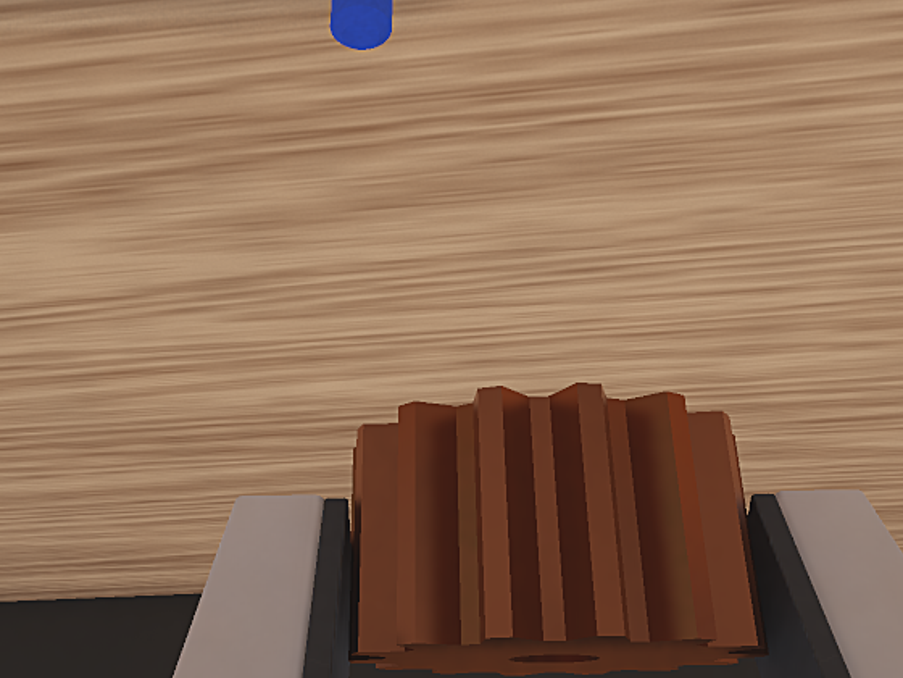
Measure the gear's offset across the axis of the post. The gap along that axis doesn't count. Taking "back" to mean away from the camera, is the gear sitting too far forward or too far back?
too far back

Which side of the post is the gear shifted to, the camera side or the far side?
The far side, 7 mm.

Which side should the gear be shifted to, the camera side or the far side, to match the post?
The camera side, 7 mm.

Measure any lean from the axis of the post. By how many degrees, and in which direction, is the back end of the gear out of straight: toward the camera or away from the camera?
7°, away from the camera

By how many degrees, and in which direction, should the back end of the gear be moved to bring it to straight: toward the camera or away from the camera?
7°, toward the camera

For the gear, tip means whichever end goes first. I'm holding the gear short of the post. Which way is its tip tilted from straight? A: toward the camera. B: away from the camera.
A

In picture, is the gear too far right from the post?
Yes

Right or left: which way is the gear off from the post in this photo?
It's off to the right.
